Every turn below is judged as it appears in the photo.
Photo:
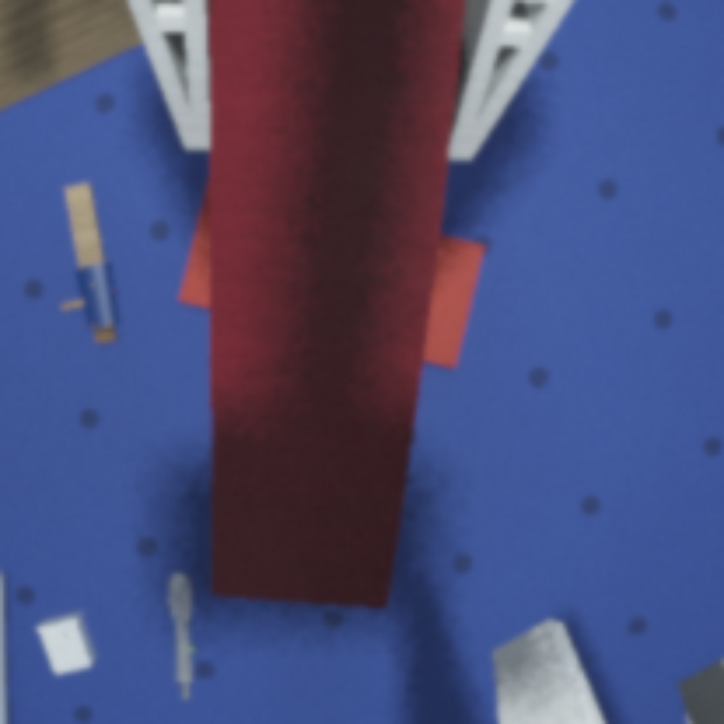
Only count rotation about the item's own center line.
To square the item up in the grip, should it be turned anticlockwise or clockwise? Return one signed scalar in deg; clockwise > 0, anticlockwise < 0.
-4
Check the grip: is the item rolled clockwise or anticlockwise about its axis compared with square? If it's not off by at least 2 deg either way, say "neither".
clockwise
